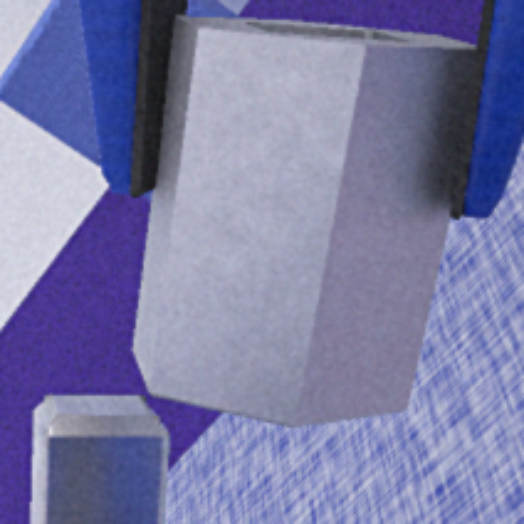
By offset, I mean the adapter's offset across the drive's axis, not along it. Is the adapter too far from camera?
Yes
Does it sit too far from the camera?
Yes.
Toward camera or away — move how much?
4.8 mm toward the camera.
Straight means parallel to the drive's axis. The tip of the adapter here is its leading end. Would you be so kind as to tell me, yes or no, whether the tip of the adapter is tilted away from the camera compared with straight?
Yes
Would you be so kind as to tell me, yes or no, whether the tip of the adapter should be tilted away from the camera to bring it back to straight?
No
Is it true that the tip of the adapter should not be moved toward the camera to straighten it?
No
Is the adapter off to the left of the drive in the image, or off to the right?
It's off to the right.
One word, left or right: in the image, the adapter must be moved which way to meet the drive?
left
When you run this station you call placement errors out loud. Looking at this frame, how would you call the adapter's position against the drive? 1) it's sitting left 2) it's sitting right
2
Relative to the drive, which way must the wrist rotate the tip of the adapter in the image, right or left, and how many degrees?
Right, 4 degrees
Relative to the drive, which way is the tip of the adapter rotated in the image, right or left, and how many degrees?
Left, 4 degrees
